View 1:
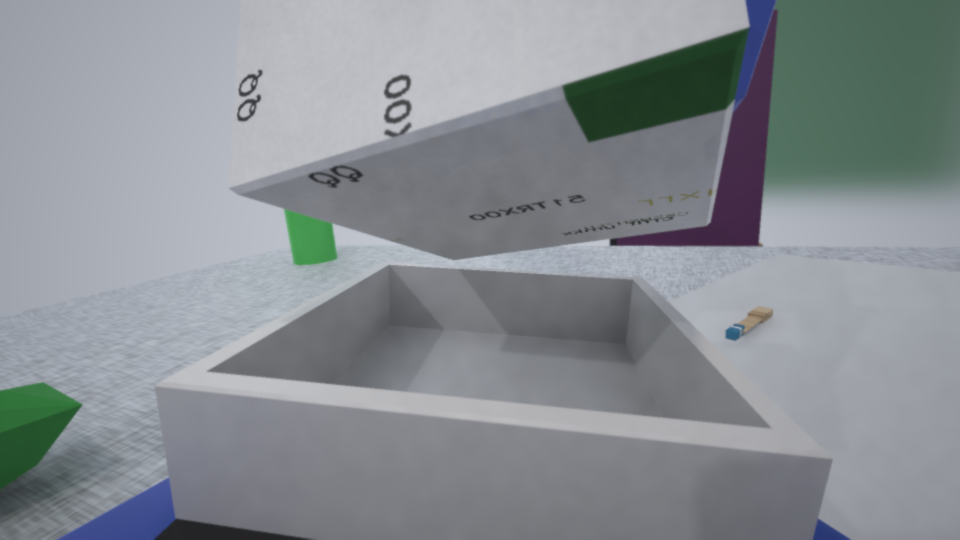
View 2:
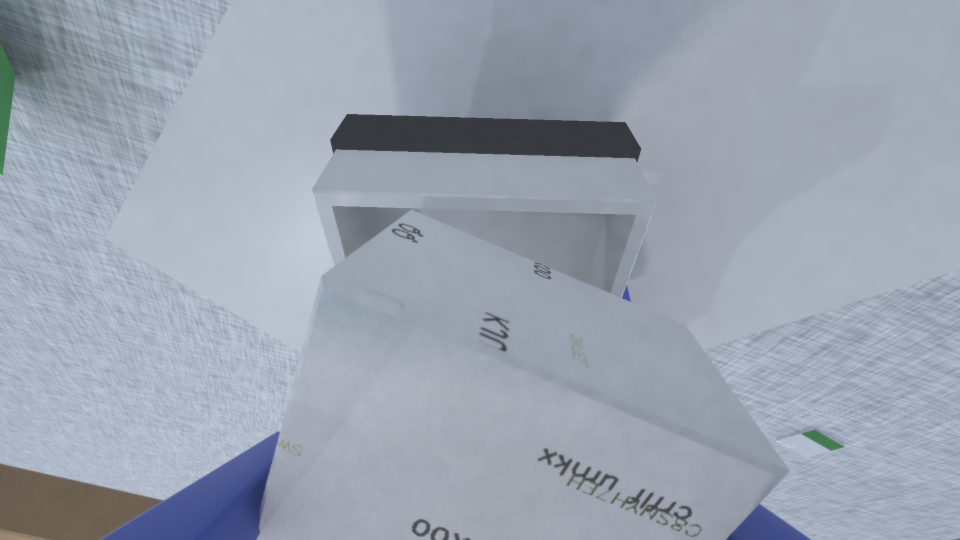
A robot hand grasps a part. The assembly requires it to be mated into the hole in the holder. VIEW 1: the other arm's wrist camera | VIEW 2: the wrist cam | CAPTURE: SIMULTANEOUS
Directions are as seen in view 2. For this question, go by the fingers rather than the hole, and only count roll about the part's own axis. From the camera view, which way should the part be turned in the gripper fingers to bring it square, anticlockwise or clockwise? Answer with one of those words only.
anticlockwise
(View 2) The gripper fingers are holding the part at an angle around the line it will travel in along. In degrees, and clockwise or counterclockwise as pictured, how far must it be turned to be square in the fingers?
20 degrees, counterclockwise
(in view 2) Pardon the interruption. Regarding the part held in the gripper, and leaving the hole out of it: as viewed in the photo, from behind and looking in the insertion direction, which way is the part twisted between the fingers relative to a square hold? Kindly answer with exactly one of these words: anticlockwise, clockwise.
clockwise
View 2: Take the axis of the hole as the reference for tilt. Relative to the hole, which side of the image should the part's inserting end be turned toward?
Left
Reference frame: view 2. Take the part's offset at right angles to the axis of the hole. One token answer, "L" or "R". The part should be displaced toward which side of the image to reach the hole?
L
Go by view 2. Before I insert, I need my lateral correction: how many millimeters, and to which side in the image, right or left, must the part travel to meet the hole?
3 mm, left
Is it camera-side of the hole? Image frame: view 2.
No.
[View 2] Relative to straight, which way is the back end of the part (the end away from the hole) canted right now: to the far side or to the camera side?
Camera side
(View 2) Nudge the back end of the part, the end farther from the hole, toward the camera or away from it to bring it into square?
Away from it
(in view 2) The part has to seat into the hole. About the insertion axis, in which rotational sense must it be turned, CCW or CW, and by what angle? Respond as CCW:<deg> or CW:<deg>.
CCW:19
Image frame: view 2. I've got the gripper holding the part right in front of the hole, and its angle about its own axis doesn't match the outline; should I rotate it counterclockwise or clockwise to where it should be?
Rotate it 19° counterclockwise.
